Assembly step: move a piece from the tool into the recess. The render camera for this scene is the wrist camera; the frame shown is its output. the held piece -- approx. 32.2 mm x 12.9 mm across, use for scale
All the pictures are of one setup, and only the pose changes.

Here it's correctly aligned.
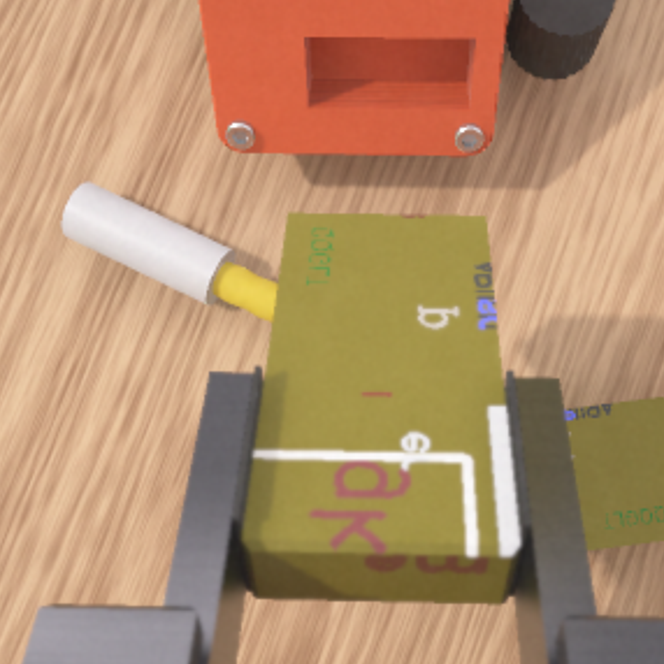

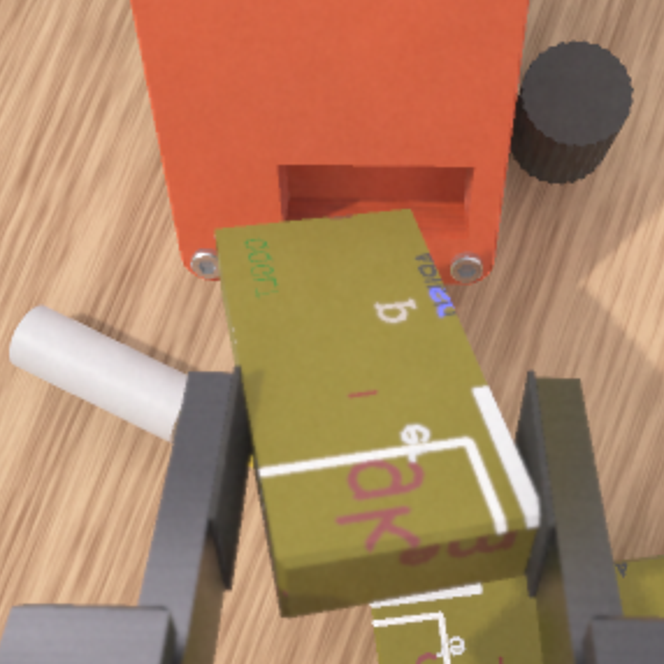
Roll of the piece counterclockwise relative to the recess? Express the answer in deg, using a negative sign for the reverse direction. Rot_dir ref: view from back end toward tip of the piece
-2

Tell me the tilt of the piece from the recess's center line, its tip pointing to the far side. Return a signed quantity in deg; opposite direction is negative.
2
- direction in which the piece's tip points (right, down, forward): [-0.22, -0.73, 0.65]
